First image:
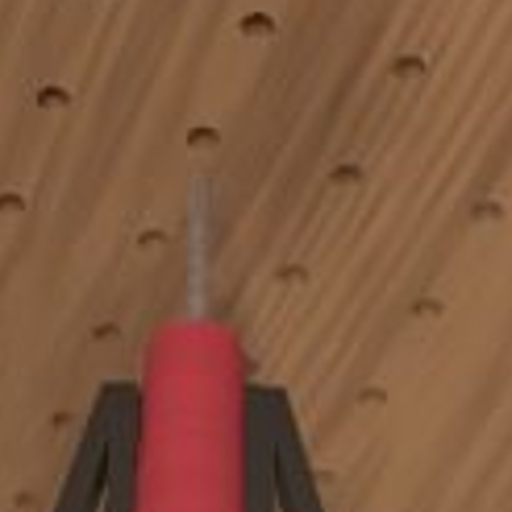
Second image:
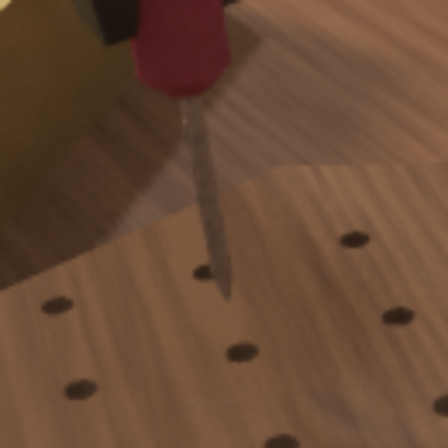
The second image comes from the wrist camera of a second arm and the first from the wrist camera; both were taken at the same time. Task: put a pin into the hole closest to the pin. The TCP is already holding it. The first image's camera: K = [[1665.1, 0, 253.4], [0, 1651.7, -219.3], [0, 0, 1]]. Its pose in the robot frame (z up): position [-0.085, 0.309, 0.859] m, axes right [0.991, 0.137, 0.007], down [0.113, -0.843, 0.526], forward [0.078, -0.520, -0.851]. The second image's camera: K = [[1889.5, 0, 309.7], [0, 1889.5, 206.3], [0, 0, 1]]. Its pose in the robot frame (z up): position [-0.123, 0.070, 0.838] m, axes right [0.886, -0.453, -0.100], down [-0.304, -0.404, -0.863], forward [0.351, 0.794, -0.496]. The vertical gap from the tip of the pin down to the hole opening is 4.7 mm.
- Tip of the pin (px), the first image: (202, 164)
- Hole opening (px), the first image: (203, 138)
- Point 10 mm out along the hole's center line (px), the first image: (200, 219)
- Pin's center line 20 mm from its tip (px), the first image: (196, 333)
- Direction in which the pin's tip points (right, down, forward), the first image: [0.00, -0.47, 0.88]
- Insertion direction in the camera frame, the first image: [-0.01, -0.53, 0.85]
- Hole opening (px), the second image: (242, 352)
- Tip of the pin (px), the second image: (227, 302)
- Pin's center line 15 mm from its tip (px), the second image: (199, 148)
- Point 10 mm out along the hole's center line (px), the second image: (228, 256)
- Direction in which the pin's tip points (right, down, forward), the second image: [0.14, 0.88, 0.45]
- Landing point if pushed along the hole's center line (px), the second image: (234, 346)
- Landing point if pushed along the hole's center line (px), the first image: (203, 127)
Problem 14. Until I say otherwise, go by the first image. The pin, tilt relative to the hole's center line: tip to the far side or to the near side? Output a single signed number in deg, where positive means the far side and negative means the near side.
4
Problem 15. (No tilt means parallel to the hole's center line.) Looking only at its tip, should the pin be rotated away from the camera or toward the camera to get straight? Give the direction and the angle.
Toward the camera, 4°
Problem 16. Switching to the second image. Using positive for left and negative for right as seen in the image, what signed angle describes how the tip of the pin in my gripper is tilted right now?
-2°
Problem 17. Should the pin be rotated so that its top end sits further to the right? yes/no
yes
